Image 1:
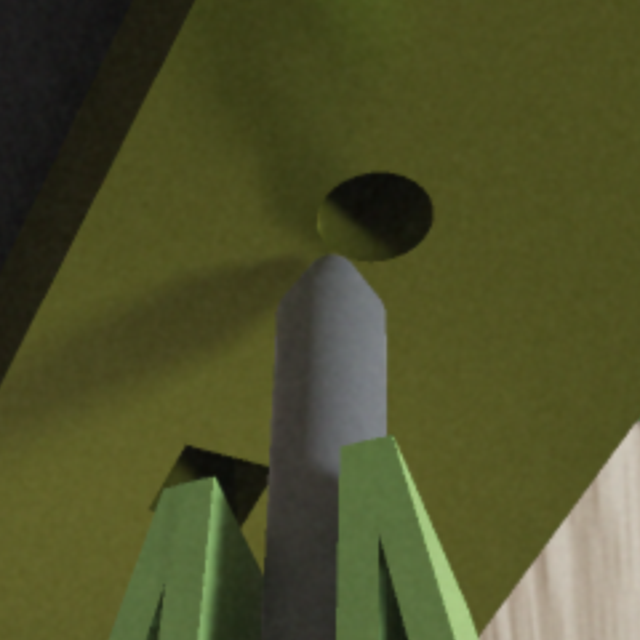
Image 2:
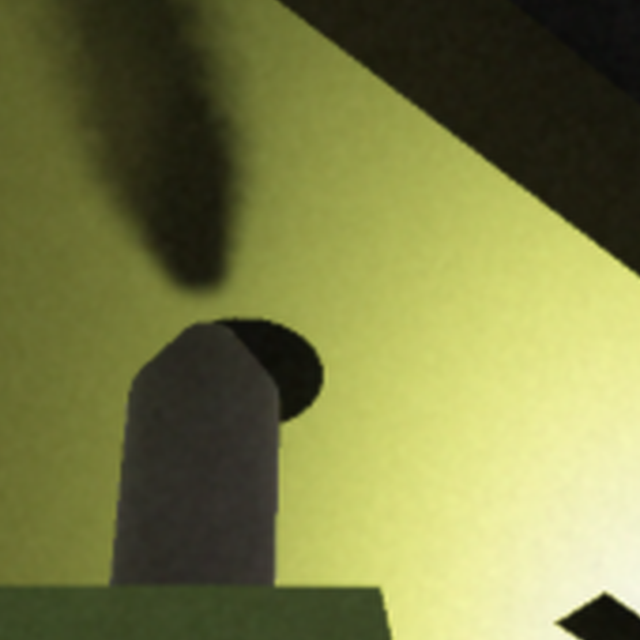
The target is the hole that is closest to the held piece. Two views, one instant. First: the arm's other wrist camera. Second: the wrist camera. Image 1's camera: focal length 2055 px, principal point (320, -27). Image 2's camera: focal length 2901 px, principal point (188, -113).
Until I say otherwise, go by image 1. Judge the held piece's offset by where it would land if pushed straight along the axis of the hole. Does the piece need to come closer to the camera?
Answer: Yes.
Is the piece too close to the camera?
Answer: No.
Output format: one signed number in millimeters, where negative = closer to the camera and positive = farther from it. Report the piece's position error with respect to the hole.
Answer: 2.8
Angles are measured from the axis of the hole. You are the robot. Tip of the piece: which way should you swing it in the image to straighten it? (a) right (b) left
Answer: b
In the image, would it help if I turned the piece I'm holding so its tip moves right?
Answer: No
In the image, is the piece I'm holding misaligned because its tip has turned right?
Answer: Yes
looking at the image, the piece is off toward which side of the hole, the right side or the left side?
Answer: the left side
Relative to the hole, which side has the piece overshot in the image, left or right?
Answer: Left
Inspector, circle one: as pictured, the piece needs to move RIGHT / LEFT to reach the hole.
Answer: Right
